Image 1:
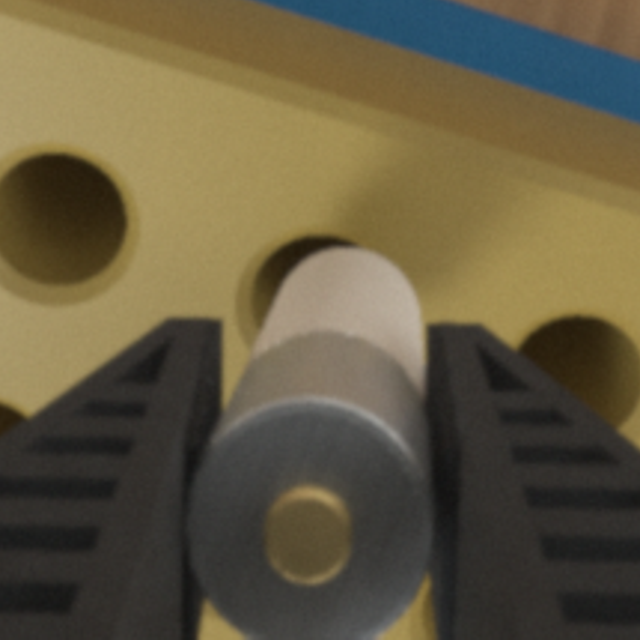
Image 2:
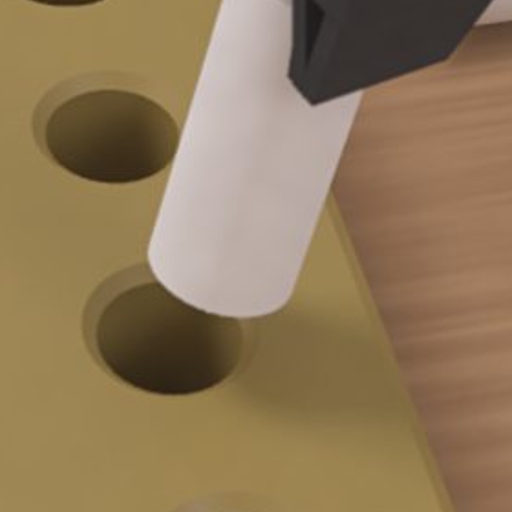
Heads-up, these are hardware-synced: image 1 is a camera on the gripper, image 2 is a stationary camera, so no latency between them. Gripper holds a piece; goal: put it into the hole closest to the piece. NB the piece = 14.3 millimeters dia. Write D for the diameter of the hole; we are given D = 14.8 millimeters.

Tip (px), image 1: (347, 322)
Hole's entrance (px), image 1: (319, 307)
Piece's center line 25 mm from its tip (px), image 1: (332, 398)
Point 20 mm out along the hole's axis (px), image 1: (316, 409)
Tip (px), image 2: (219, 270)
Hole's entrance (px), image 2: (170, 326)
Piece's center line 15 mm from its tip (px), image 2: (260, 145)
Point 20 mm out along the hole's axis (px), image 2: (184, 186)
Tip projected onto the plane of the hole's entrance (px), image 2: (212, 335)
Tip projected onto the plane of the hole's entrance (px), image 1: (346, 279)
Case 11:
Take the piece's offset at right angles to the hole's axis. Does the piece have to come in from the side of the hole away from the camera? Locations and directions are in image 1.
No
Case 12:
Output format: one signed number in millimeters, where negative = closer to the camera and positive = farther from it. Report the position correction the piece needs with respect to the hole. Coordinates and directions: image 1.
3
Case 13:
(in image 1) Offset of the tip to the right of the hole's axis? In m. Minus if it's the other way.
0.003
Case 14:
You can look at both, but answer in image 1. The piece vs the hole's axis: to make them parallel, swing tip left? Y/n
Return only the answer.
Yes
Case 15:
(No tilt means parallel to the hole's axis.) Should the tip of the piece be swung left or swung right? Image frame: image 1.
It should be swung left.
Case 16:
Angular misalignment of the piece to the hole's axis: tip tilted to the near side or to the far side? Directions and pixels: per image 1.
Far side
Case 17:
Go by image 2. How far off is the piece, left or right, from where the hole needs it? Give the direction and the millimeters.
4 mm right
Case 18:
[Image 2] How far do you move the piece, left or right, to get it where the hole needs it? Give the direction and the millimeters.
4 mm left
